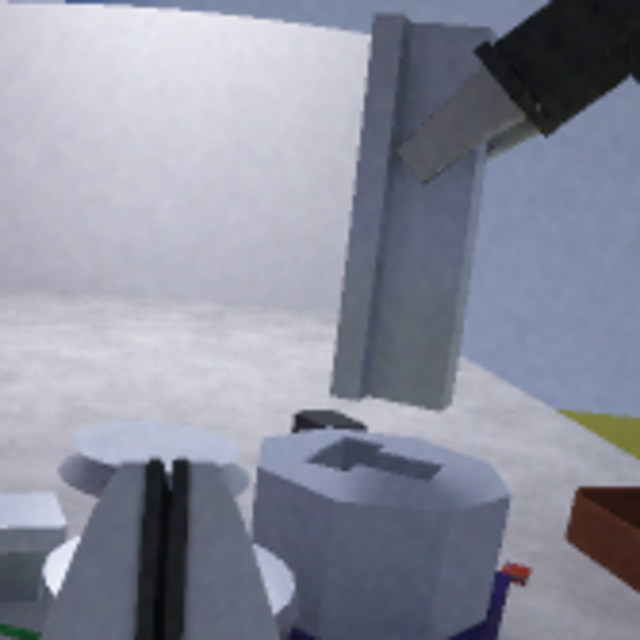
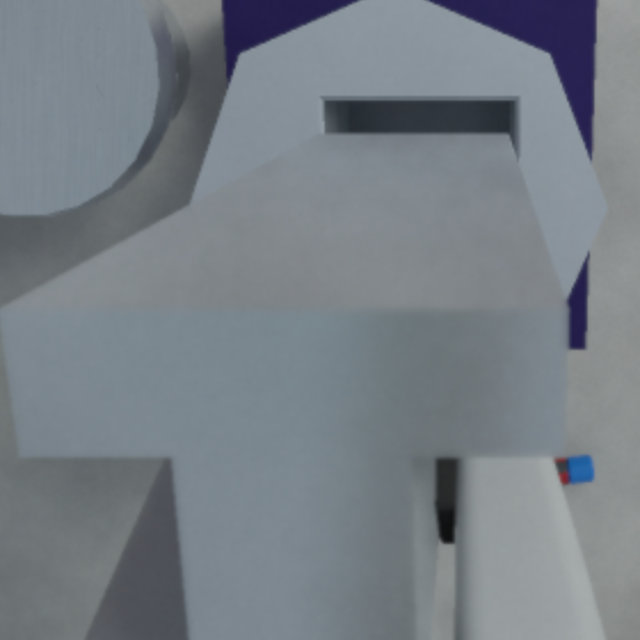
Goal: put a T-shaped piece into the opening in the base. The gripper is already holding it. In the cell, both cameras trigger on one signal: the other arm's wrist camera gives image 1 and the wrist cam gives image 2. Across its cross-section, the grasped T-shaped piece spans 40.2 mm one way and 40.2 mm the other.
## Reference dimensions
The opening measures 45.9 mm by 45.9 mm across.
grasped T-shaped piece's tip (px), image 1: (396, 397)
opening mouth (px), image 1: (380, 460)
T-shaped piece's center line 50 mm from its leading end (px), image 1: (414, 268)
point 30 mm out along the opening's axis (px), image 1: (390, 385)
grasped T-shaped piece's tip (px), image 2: (415, 226)
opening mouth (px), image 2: (420, 196)
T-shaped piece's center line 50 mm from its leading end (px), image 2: (397, 280)
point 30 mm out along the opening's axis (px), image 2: (412, 217)
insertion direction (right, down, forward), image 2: [0.00, -0.27, 0.96]
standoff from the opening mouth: 25.8 mm
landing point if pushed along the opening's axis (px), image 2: (422, 207)
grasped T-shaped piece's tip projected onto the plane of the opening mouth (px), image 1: (386, 461)
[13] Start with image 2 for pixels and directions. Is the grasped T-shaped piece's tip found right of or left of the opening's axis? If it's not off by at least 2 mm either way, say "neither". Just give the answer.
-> neither
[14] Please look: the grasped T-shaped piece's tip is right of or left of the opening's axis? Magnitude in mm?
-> right, 0.4 mm
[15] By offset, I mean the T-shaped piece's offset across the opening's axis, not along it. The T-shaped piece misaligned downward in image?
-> Yes
